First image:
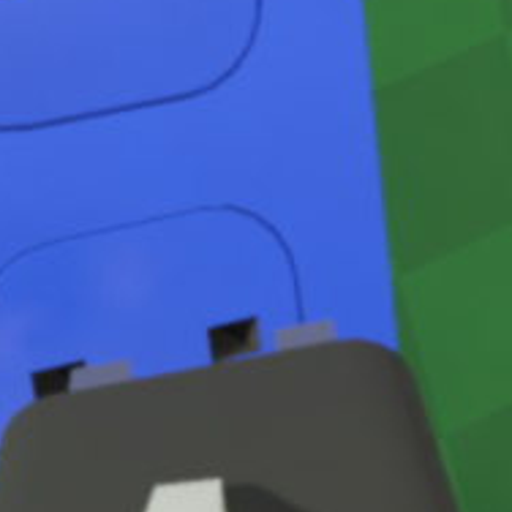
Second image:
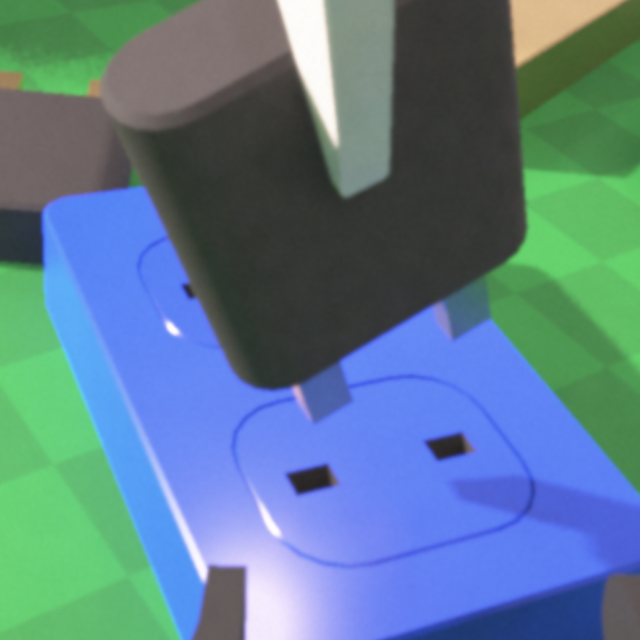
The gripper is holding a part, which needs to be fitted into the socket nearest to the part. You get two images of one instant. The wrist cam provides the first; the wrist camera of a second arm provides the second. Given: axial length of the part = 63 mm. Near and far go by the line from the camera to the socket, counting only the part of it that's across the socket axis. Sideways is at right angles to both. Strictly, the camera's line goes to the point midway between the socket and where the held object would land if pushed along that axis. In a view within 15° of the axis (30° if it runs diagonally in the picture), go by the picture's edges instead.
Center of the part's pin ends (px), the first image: (205, 359)
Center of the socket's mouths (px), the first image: (149, 361)
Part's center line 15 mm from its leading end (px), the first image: (207, 419)
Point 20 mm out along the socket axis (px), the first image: (218, 401)
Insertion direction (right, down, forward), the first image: [-0.41, -0.28, 0.87]
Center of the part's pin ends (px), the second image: (396, 363)
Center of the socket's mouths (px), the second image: (383, 462)
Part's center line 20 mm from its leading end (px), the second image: (373, 275)
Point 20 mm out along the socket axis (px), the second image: (407, 355)
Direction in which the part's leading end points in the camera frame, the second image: [0.22, 0.57, 0.79]
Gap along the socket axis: 16 mm
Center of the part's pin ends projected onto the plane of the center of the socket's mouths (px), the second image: (378, 444)
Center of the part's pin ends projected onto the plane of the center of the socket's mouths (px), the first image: (152, 331)
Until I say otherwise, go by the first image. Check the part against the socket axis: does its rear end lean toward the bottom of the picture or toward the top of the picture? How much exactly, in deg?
Down, 20.1°
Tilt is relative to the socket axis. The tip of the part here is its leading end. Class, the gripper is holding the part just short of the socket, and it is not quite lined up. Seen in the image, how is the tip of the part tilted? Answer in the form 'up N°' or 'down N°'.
up 20.1°
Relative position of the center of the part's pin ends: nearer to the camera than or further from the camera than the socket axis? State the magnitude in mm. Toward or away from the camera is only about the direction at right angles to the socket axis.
Nearer, 2 mm
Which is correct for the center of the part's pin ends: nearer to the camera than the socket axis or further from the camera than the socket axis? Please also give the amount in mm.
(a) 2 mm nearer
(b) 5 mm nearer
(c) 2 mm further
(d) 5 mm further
a
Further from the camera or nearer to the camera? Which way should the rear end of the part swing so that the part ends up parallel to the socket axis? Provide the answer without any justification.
Further
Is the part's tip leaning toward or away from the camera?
It's leaning away from the camera.
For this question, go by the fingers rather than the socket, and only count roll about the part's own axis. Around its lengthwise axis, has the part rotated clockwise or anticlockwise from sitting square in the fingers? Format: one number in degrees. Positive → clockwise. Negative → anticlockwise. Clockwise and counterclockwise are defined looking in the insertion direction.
-5.0
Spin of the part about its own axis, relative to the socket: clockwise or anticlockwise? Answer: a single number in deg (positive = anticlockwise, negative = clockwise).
5.0
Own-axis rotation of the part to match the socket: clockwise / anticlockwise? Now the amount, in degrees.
Clockwise, 5.0°
